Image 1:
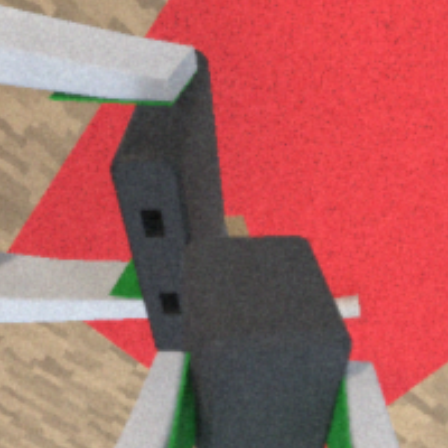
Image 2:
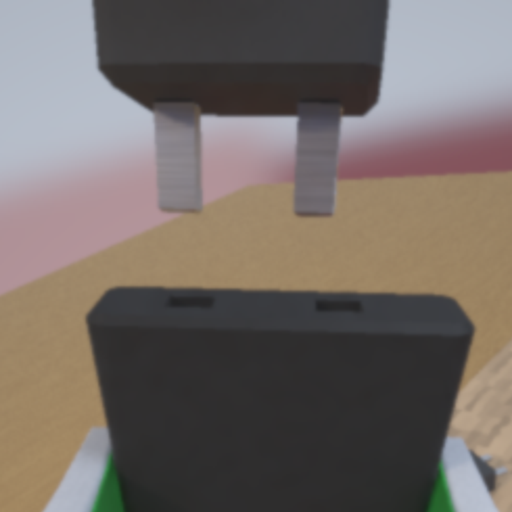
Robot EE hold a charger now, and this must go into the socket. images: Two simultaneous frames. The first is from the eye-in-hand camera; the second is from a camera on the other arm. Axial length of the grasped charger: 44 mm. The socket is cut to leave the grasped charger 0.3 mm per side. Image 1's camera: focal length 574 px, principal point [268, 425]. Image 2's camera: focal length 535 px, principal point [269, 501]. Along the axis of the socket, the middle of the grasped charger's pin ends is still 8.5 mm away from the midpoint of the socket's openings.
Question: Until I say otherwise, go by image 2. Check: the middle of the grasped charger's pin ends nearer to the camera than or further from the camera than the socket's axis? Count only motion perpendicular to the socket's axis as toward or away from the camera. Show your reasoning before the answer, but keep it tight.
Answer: Image 2: tip at [246, 214], socket at [264, 303]
Image 1: tip at [230, 274], socket at [162, 266]
Let g be the gap along the axis, d the offset away from image 2's camera, and s the offset to the right in image 2
s ≈ -2.8 mm
In image 2 it looks 13.6 mm out along the axis: 0.95 g + 0.32 d + 0.01 s = 13.6
In image 1 it looks 14.5 mm across the axis (right is positive): 0.91 d + 0.41 s = 14.5
Solving: g = 8.6 mm, d = 17.2 mm
Answer: further

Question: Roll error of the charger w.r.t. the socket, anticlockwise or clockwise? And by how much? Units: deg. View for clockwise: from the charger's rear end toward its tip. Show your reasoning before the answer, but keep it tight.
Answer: Across its tip, its midline runs from [162, 212] to [333, 217]
Matched to the socket, that would run from [159, 211] to [333, 217]
So it's rolled about 8° clockwise
Answer: clockwise, 8 degrees

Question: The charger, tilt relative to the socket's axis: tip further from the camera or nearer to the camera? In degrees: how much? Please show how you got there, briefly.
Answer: If it were straight, the charger would be seen about 79° from end-on
It's seen about 93° from end-on
Its rear end leans 93 - 79 = 14° further from the camera, so its tip points nearer to the camera
Answer: nearer, 14 degrees

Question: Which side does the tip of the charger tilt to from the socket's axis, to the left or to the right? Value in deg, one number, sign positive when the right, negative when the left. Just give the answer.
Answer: -1
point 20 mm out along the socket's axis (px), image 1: [148, 321]
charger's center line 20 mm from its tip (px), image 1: [246, 333]
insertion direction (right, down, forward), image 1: [0.03, -0.77, 0.63]
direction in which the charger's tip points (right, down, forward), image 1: [-0.20, -0.76, 0.62]
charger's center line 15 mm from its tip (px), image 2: [247, 101]
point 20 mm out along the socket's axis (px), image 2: [266, 141]
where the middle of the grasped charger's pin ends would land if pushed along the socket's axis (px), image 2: [246, 269]
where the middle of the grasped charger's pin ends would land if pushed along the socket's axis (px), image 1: [232, 251]

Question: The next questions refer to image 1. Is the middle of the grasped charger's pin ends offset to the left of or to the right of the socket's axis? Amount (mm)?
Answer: right, 15.3 mm
